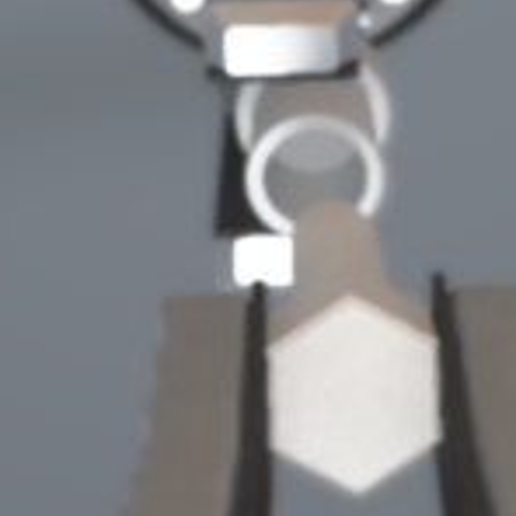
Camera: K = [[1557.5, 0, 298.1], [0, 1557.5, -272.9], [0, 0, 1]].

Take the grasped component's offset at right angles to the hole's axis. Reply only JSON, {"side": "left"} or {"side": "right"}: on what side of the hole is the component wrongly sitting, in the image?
{"side": "right"}

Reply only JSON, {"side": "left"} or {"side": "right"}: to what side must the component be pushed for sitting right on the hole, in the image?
{"side": "left"}

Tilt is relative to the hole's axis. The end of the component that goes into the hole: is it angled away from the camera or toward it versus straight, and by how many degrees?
Away from the camera, 12°

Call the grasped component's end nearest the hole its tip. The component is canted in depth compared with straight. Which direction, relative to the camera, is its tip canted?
Away from the camera

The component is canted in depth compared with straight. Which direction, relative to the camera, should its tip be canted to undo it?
Toward the camera

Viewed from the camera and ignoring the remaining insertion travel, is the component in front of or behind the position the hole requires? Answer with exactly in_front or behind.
behind

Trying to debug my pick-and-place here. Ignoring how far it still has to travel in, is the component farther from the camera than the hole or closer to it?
Farther

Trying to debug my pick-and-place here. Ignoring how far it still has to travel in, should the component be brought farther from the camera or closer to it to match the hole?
Closer
